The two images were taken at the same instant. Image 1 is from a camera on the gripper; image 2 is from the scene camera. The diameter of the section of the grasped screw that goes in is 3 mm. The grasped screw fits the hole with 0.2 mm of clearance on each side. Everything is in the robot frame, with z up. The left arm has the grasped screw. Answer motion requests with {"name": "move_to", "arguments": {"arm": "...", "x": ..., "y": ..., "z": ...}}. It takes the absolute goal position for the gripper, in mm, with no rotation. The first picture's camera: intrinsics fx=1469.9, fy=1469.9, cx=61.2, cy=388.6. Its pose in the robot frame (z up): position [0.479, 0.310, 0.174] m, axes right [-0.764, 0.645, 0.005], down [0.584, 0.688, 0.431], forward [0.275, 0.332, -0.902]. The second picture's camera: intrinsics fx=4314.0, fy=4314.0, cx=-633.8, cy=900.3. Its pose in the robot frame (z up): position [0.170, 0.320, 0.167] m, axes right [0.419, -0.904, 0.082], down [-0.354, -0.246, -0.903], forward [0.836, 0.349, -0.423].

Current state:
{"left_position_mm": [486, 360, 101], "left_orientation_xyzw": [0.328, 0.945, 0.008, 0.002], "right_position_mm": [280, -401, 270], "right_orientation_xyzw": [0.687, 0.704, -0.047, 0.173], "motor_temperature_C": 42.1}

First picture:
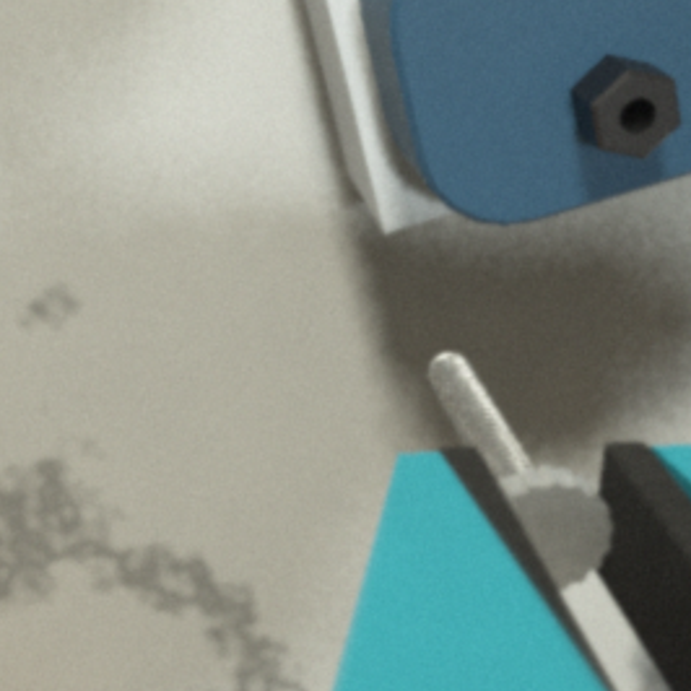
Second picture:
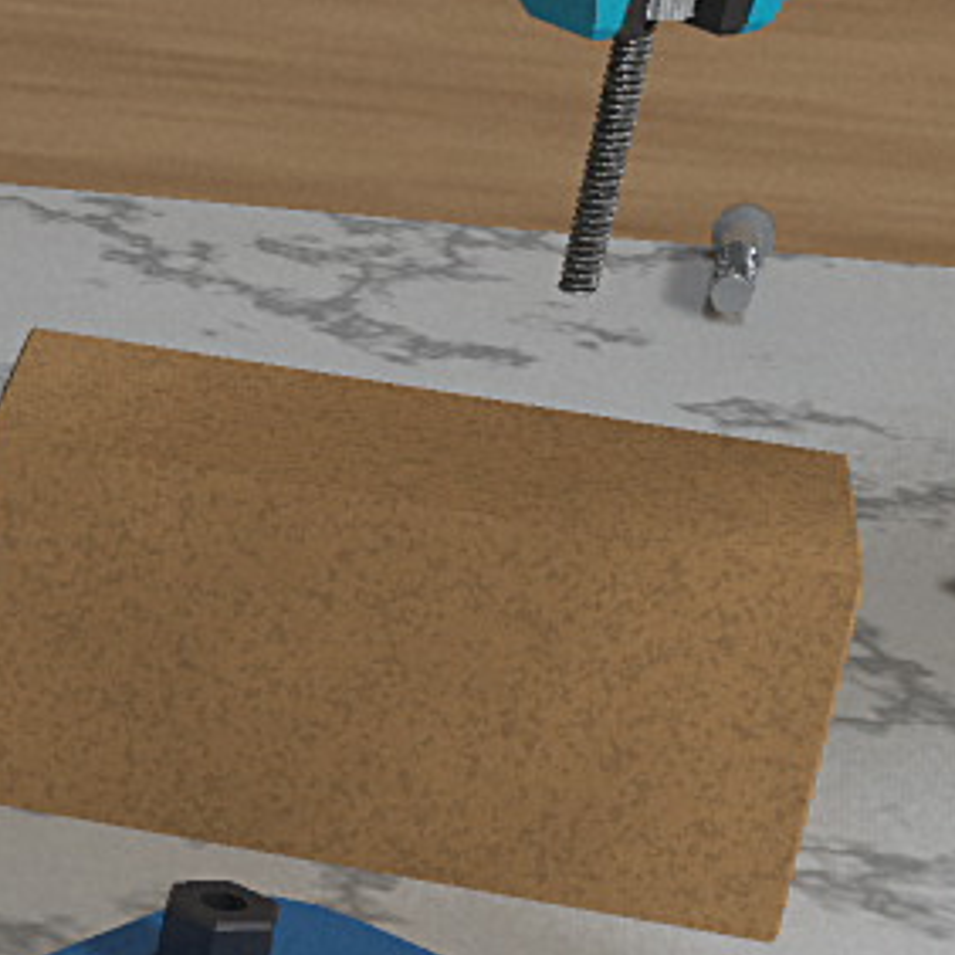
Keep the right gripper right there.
{"name": "move_to", "arguments": {"arm": "right", "x": 280, "y": -401, "z": 270}}
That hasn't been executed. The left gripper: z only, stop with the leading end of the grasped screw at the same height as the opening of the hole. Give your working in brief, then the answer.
Now at [486, 360, 101]
Move by [0, 0, -43]
x: 486 + 0 = 486
y: 360 + 0 = 360
z: 101 - 43 = 58
Answer: {"name": "move_to", "arguments": {"arm": "left", "x": 486, "y": 360, "z": 58}}
